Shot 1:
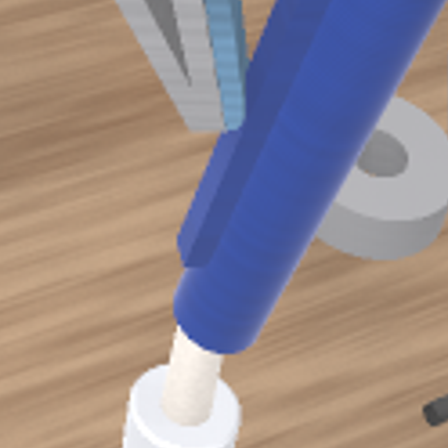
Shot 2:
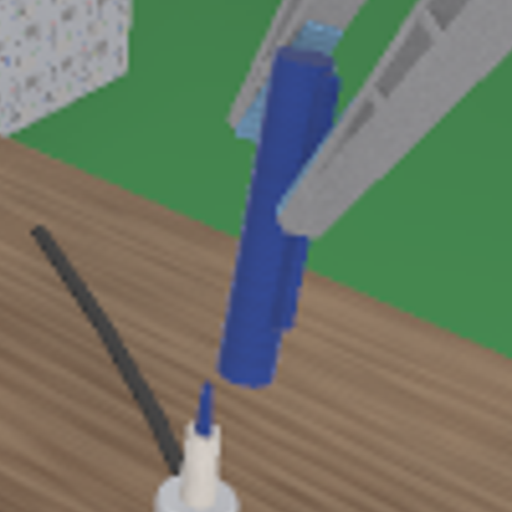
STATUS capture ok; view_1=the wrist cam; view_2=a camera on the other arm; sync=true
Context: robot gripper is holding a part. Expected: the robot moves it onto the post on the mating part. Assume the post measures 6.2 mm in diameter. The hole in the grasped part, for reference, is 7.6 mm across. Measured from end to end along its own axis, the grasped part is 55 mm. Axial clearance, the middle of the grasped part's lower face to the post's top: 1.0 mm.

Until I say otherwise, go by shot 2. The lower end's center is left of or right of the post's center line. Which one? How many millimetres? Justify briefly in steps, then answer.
Lower end at [244, 374], post at [208, 385]
Gap along the axis ≈ 1.0 mm
Pushed straight on, it lands at [244, 379]
Its miss has a component of 35.4 px right
Scale that way ≈ 6.18 px/mm
Offset = 35.4 / 6.18 = 5.7 mm
Final answer: Right, 5.7 mm

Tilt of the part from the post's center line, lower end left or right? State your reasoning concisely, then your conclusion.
Lower end at [244, 374]
50 mm back along its center line: [298, 88]
If it were straight, that would be at [272, 105]
The difference has a component of 25.1 px right
At about 6.6 px/mm, that's 25.1 / 6.6 = 3.8 mm
Its tail end leans asin(3.8 / 50) = 4° that way, so its lower end points left
Final answer: Left

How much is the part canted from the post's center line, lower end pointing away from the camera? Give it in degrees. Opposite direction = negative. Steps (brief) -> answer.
Lower end at [244, 374]
50 mm back along its center line: [298, 88]
If it were straight, that would be at [272, 105]
The difference has a component of 25.0 px away from the camera
At about 2.91 px/mm, that's 25.0 / 2.91 = 8.6 mm
Its tail end leans asin(8.6 / 50) = 10° that way, so its lower end points toward the camera
Final answer: -10

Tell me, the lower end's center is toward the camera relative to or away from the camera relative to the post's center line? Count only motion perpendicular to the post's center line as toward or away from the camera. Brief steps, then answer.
Shot 2: lower end at [244, 374], post at [208, 385]
Shot 1: lower end at [216, 314], post at [214, 272]
Let g be the gap along the axis, d the offset away from shot 2's camera, and s the offset to the right in shot 2
s ≈ 5.7 mm
In shot 2 it looks 2.5 mm out along the axis: 0.81 g + 0.59 d - 0.01 s = 2.5
In shot 1 it looks 1.1 mm across the axis (right is positive): 0.95 d - 0.3 s = 1.1
Solving: g = 1.0 mm, d = 3.0 mm
Final answer: Away

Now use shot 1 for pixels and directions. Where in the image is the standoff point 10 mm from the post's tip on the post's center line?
[228, 203]

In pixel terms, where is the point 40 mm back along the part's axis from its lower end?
[348, 50]

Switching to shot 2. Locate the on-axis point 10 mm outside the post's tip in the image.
[212, 335]

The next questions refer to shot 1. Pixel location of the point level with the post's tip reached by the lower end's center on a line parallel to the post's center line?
[215, 320]

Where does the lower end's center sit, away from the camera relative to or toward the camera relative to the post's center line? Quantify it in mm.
Toward, 6.3 mm

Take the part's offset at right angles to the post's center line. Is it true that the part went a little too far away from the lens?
No

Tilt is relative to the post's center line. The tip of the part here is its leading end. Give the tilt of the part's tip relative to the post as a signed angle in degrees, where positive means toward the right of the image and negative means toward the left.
-8°

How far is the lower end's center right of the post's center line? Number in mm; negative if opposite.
1.2

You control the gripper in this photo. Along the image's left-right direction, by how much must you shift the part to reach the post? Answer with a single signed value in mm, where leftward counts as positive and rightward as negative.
+1.2 mm
